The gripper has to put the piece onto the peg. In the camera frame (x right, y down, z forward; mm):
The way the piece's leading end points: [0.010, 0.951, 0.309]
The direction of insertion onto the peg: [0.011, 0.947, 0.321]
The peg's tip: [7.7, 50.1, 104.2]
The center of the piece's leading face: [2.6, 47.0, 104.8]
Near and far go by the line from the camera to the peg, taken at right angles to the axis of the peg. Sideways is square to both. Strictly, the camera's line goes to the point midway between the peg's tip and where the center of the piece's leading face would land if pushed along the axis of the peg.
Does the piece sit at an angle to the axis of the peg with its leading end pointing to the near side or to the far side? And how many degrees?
1° to the near side

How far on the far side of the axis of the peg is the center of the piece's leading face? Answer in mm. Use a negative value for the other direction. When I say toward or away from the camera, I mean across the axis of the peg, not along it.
1.3

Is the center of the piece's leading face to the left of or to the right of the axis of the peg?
left
